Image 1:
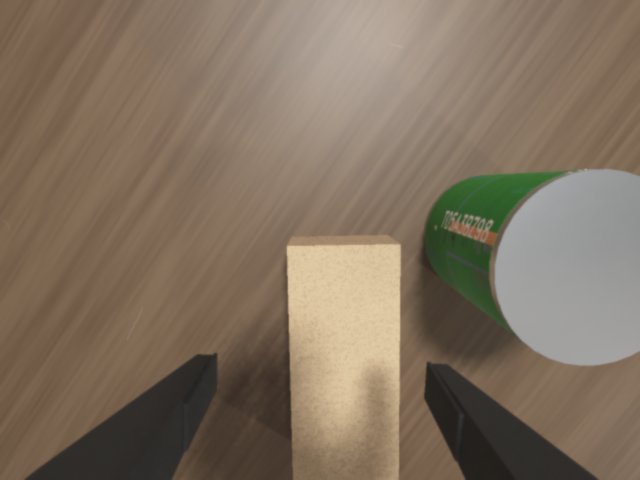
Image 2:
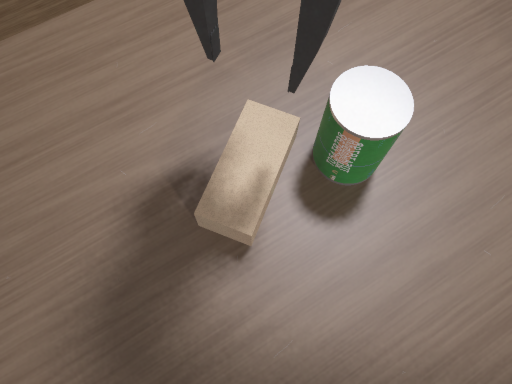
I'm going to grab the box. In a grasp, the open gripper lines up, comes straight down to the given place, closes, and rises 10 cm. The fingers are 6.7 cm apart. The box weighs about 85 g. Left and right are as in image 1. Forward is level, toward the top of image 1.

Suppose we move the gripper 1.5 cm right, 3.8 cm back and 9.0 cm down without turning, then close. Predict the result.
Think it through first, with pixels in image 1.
Open fingertips: [285, 368] and [410, 372]
Their height above the table: 4.4 cm
Way in: clear.
Between the pads: nothing. They close 0.3 cm short of it.
Answer: The fingers miss it, and close on air.

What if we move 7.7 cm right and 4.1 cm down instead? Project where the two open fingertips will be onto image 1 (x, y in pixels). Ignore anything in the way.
[424, 329] and [584, 335]

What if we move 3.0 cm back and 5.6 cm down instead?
[247, 381] and [393, 387]
